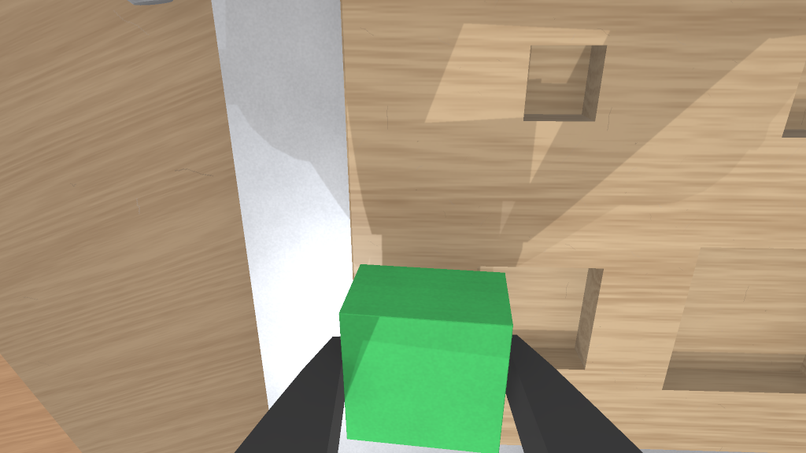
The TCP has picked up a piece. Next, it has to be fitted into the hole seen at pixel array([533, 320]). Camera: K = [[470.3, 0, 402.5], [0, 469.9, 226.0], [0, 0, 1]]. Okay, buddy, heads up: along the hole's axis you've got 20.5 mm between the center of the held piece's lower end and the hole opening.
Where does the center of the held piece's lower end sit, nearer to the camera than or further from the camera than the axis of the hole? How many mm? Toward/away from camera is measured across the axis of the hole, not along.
18.2 mm nearer

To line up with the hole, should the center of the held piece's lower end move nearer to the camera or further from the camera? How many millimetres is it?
18.2 mm further

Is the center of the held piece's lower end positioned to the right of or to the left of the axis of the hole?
Left

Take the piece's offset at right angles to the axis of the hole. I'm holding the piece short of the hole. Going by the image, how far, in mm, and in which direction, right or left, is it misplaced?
28.4 mm, left

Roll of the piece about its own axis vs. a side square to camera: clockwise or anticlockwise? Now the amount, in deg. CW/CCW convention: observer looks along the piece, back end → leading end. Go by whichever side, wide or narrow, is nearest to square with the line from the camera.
4° anticlockwise

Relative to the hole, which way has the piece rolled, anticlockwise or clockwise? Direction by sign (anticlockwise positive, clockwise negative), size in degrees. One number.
0

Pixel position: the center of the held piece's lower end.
[429, 327]

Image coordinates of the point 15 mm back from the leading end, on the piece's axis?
[425, 366]

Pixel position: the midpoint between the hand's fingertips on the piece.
[424, 352]

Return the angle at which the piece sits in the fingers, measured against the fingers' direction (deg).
8

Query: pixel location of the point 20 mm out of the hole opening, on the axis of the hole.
[550, 363]

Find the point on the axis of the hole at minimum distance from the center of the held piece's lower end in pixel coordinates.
[550, 364]

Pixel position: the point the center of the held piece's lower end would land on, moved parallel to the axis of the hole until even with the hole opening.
[428, 287]

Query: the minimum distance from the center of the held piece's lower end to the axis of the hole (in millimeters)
33.8
